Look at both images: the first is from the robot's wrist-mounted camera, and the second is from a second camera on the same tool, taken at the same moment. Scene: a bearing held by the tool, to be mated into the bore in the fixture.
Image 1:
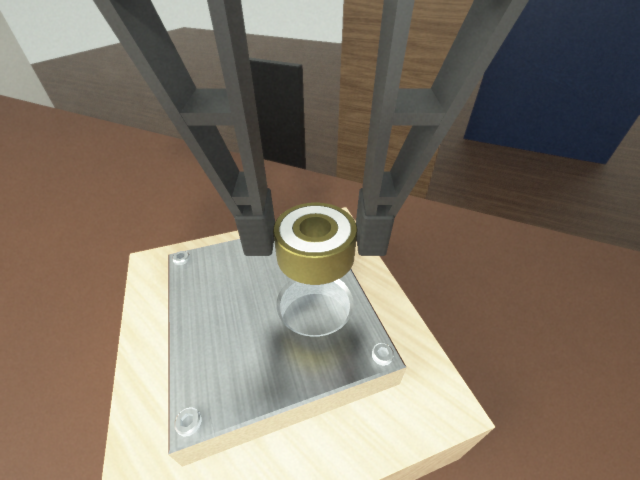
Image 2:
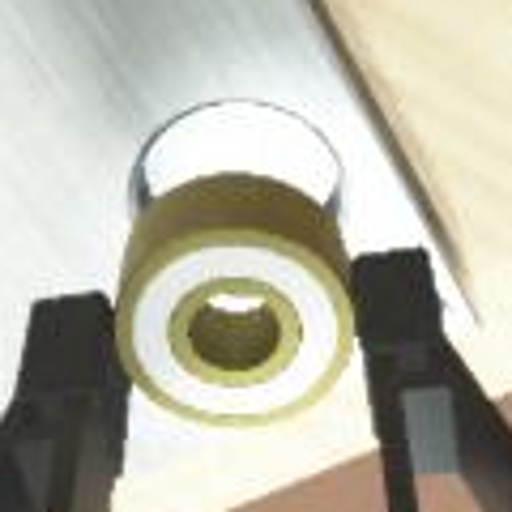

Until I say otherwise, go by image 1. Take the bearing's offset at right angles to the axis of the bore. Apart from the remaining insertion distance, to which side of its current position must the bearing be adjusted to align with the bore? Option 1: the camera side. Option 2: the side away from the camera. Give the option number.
1
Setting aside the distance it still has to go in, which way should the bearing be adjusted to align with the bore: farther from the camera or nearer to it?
Nearer
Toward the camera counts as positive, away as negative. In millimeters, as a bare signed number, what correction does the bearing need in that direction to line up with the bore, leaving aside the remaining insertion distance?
2.9
